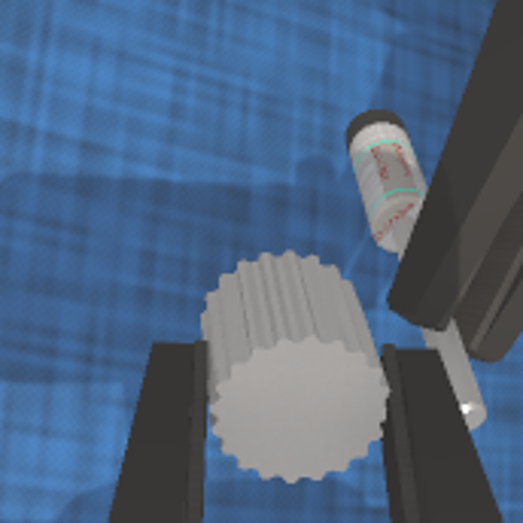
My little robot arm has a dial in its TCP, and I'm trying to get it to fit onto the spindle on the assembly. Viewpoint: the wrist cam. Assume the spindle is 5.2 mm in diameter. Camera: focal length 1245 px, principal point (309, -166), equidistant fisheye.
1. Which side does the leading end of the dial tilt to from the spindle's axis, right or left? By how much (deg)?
Left, 3°

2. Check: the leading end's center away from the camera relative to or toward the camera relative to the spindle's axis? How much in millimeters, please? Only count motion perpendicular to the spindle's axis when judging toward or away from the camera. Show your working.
Leading end at (281, 320), spindle at (469, 420)
Gap along the axis ≈ 1.4 mm
Pushed straight on, it lands at (280, 314)
Its miss has a component of 147.8 px toward the camera
Scale that way ≈ 5.69 px/mm
Offset = 147.8 / 5.69 = 26.0 mm
So: Toward, 26.0 mm

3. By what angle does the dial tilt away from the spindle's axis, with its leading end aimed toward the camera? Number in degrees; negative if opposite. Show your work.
Leading end at (281, 320)
20 mm back along its center line: (300, 408)
If it were straight, that would be at (297, 426)
The difference has a component of 15.3 px toward the camera
At about 6.6 px/mm, that's 15.3 / 6.6 = 2.3 mm
Its rear end leans asin(2.3 / 20) = 7° that way, so its leading end points away from the camera
So: -7

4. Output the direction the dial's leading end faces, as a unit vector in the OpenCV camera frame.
[-0.13, -0.13, 0.98]

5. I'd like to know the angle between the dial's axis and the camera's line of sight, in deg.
31°
